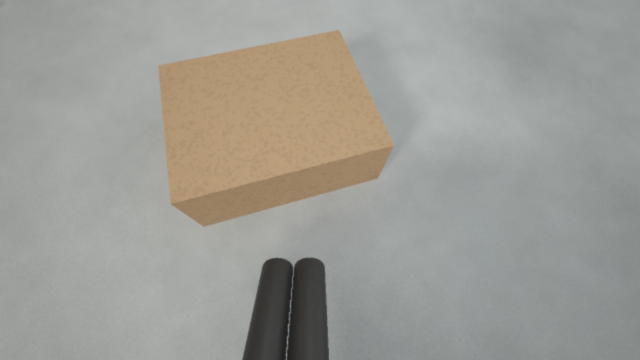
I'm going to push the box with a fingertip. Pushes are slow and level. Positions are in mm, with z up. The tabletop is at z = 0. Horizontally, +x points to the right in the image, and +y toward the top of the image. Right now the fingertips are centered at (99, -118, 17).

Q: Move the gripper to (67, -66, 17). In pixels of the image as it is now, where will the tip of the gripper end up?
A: (225, 141)

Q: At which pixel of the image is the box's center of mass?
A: (273, 125)

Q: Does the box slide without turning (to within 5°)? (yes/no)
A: no

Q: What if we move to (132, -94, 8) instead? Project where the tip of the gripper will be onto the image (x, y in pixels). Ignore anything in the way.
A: (375, 211)
